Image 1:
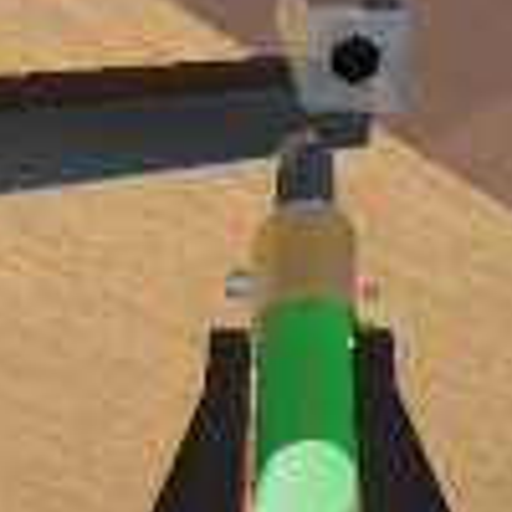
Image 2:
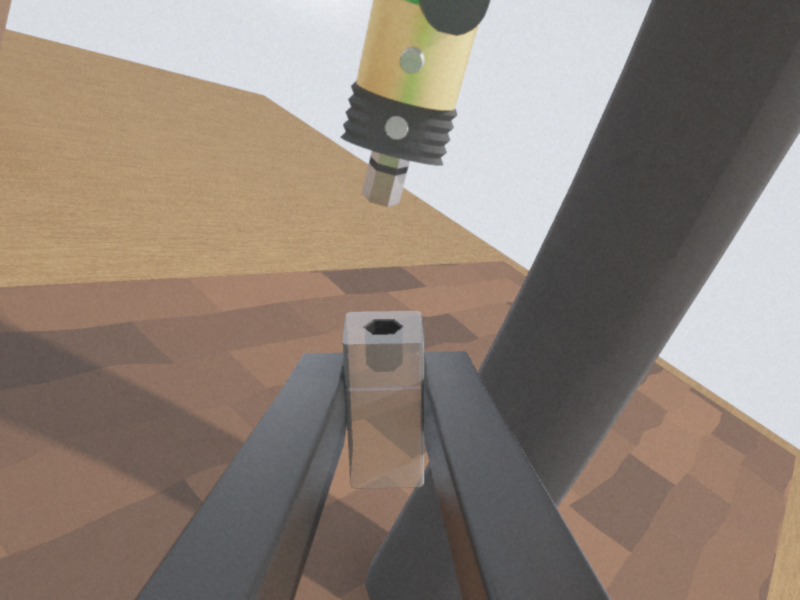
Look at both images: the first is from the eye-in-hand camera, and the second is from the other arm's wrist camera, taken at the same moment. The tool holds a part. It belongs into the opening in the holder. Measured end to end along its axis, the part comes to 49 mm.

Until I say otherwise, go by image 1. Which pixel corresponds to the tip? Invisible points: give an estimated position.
(302, 149)

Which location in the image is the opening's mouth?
(355, 60)

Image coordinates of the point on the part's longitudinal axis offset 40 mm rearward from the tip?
(303, 415)

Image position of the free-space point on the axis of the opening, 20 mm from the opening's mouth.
(379, 118)

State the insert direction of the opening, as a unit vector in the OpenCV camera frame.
[-0.12, -0.29, 0.95]

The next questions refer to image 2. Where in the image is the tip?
(380, 199)

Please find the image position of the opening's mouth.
(383, 326)

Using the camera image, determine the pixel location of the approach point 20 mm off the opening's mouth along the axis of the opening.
(381, 231)

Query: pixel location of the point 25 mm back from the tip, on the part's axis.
(417, 46)

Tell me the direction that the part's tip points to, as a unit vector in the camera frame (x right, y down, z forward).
[-0.24, 0.85, 0.48]

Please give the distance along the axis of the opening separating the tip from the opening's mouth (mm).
29.5 mm

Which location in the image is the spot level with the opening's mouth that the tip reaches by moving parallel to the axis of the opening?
(384, 353)

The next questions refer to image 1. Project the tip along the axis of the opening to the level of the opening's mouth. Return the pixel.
(278, 59)

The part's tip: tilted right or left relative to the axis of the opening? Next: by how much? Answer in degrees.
Right, 11 degrees

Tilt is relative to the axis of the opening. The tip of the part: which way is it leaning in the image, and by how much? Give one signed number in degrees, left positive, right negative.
-11°

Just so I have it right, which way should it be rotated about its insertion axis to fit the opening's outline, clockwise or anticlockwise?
Anticlockwise

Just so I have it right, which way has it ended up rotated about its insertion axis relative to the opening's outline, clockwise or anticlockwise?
Clockwise

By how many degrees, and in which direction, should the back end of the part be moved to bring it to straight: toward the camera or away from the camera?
11°, toward the camera

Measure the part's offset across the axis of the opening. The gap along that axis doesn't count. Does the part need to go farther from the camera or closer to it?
Farther from the camera, by 4.1 mm.

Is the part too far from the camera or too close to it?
Too close to the camera, by 4.1 mm.

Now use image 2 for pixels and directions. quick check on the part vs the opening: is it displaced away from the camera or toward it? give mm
toward the camera, 11.2 mm

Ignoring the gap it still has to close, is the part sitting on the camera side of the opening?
Yes
